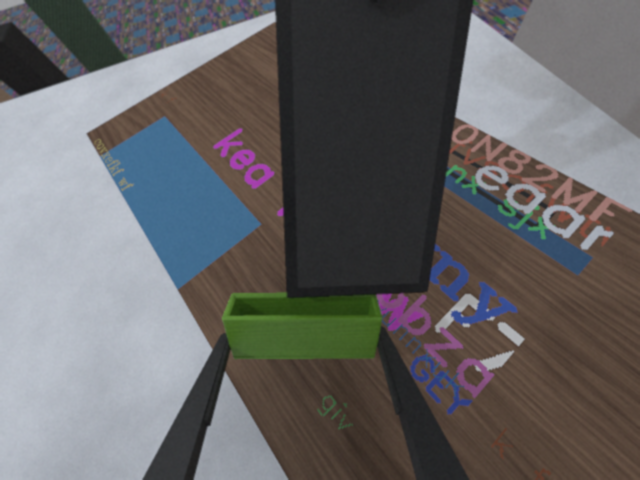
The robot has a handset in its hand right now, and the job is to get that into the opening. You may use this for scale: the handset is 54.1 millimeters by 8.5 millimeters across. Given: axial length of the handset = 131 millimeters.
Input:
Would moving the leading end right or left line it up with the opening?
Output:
Left

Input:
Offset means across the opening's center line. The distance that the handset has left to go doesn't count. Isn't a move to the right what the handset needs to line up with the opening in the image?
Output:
No

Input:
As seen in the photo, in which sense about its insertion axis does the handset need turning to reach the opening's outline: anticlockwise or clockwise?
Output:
clockwise

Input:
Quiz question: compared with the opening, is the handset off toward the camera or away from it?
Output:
Away from it

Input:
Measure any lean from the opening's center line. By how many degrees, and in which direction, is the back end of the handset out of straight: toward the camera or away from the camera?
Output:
14°, away from the camera

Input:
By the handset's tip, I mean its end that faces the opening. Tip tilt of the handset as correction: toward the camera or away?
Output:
As correction, the tip should be tilted 14° away from the camera.

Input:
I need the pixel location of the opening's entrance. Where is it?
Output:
[303, 304]

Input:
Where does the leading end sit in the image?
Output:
[356, 291]

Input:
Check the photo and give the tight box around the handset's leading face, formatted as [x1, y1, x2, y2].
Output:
[289, 285, 423, 298]

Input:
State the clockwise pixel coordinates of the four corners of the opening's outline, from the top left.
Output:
[235, 296], [371, 295], [376, 313], [228, 314]

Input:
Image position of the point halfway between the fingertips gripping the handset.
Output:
[362, 7]

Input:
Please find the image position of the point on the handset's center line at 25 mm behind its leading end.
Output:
[359, 230]

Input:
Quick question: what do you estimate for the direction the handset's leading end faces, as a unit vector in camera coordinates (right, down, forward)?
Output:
[-0.01, 0.95, 0.31]

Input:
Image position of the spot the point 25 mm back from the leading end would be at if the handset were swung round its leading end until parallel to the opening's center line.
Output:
[362, 237]

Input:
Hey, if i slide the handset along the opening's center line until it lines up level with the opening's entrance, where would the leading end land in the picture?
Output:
[355, 298]

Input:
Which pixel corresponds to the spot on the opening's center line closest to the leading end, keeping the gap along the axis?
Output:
[303, 297]
